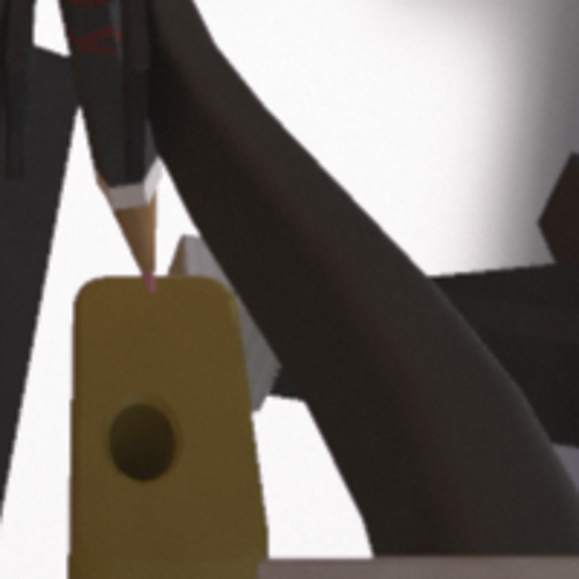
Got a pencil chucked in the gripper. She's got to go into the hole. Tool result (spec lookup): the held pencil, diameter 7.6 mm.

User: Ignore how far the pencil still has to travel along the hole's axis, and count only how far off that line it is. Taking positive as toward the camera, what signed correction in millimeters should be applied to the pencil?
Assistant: -1.8 mm
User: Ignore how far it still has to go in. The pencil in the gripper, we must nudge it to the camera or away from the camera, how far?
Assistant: Away from the camera, 1.8 mm.
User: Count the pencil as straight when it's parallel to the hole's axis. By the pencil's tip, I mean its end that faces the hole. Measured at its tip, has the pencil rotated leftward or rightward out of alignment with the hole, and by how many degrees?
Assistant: Rightward, 10°
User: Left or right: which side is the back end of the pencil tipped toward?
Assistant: Left
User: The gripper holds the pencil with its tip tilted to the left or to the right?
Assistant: The tip is tilted to the right.
